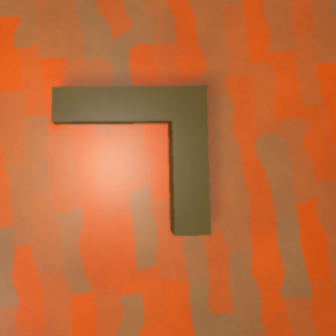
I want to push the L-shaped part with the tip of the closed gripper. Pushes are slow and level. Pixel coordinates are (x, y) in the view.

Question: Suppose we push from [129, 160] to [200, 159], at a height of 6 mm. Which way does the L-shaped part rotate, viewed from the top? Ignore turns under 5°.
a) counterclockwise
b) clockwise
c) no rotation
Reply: a
